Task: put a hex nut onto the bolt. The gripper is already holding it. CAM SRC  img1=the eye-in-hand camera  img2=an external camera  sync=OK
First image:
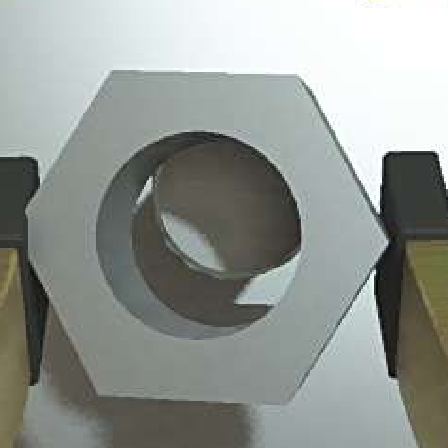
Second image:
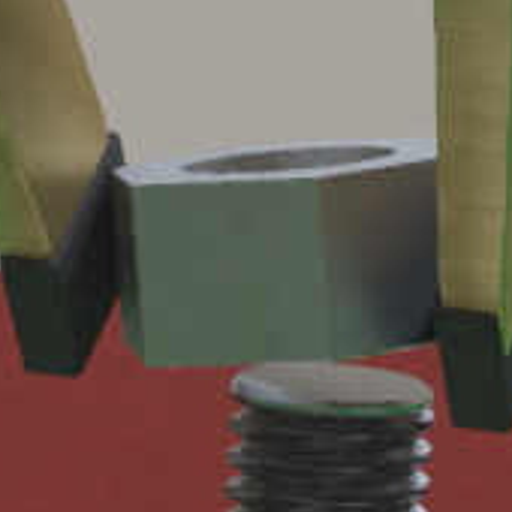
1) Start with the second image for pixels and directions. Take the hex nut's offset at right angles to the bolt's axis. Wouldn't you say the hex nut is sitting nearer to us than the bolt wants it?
Yes
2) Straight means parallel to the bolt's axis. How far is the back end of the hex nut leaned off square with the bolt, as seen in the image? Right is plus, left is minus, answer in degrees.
-8°
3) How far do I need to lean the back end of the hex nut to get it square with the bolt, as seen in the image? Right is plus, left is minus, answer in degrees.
8°
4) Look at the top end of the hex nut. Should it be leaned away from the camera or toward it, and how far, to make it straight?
Toward the camera, 3 degrees
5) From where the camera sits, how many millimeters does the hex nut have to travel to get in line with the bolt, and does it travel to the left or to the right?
3.7 mm, to the right
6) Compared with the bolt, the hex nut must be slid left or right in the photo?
Right
